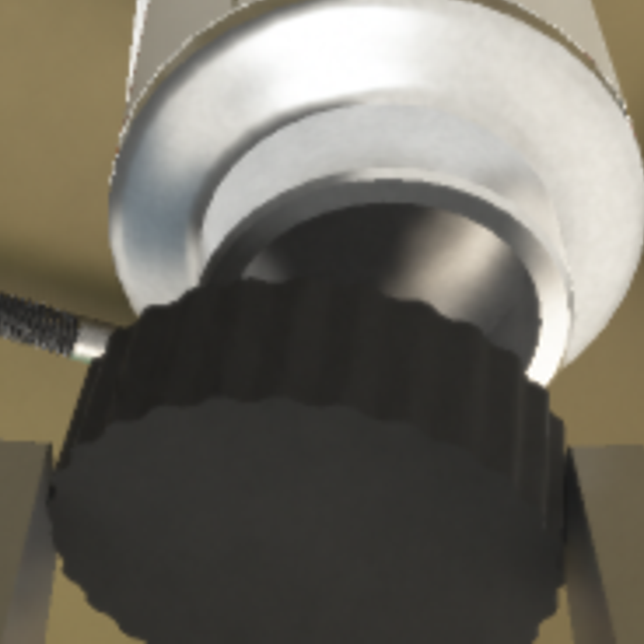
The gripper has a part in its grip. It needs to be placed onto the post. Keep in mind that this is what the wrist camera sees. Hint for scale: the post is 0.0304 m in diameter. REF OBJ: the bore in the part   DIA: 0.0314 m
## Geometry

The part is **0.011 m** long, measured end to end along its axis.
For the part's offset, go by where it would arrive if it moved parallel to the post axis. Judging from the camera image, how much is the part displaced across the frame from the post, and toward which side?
5 mm toward the left
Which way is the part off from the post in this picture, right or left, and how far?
Left, 5 mm
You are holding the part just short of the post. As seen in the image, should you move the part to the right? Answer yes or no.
Yes
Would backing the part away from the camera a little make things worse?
Yes
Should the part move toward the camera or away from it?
toward
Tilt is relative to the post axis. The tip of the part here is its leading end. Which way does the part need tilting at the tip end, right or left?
Left
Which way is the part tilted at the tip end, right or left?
Right
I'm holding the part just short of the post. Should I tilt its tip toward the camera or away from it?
Away from the camera.
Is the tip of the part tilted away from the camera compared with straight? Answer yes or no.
no
